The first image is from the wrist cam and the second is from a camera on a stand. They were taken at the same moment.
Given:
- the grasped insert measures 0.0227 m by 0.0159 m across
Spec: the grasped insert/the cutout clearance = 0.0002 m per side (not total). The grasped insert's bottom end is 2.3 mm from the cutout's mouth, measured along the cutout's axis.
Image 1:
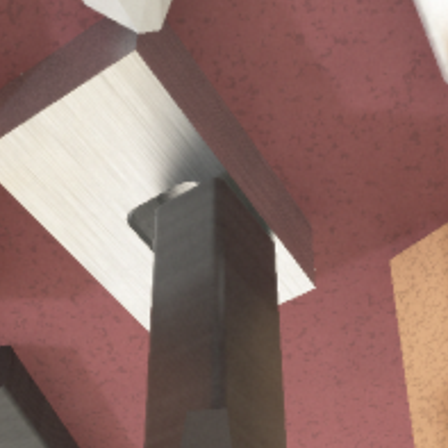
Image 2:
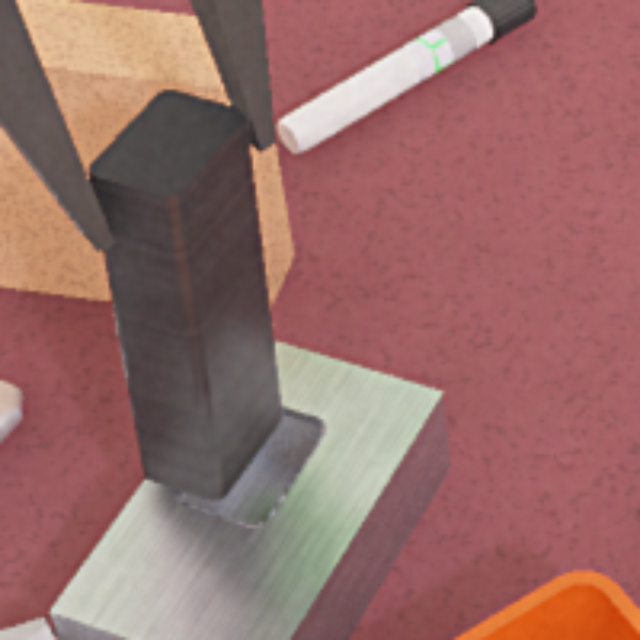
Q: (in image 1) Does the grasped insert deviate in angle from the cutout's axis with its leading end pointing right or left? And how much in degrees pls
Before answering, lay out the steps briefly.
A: Leading end at [216, 229]
30 mm back along its center line: [217, 343]
If it were straight, that would be at [212, 337]
The difference has a component of 5.4 px right
At about 5.5 px/mm, that's 5.4 / 5.5 = 1.0 mm
Its back end leans asin(1.0 / 30) = 2° that way, so its leading end points left
=> 2° left
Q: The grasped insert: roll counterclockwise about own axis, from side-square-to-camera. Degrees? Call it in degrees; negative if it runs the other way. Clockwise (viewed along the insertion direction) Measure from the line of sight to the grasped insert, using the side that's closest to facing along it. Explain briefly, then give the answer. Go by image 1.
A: Across its leading end, its midline runs from [184, 246] to [250, 212]
Square to the camera, that would run from [177, 229] to [256, 229]
So it's rolled about 33° counterclockwise
=> 33
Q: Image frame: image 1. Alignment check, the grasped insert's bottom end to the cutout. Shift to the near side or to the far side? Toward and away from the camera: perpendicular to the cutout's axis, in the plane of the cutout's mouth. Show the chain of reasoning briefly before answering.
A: Image 1: leading end at [216, 229], cutout at [192, 238]
Image 2: leading end at [214, 444], cutout at [252, 460]
Let g be the gap along the axis, d the offset away from image 1's camera, and s the offset to the right in image 1
s ≈ 4.9 mm
In image 1 it looks -2.0 mm out along the axis: 0.64 g + 0.77 d - 0.02 s = -2.0
In image 2 it looks -5.6 mm across the axis (right is positive): 0.97 d - 0.26 s = -5.6
Solving: g = 2.4 mm, d = -4.5 mm
=> far side
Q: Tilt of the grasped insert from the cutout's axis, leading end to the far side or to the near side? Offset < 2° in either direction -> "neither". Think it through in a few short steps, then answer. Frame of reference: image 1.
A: If it were straight, the grasped insert would be seen about 39° from end-on
It's seen about 42° from end-on
Its back end leans 42 - 39 = 3° to the far side, so its leading end points to the near side
=> near side
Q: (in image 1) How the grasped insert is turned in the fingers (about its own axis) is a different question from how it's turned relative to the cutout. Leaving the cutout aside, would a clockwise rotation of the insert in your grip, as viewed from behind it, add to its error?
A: No
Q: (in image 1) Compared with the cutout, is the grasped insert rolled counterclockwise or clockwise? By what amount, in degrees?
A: 0°
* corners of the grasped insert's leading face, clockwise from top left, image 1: [150, 210], [218, 173], [279, 248], [215, 279]
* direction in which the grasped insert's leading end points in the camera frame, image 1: [0.00, -0.83, 0.56]
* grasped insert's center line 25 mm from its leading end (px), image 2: [199, 341]
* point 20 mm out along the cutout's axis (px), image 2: [236, 384]
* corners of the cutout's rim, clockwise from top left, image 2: [244, 399], [326, 424], [259, 525], [175, 497]
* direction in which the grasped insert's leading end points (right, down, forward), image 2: [-0.05, 0.80, 0.60]
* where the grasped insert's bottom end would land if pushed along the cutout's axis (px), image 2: [216, 452]
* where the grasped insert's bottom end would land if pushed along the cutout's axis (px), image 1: [216, 222]
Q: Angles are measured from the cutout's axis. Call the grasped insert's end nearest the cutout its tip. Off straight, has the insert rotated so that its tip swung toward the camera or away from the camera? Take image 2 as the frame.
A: Toward the camera
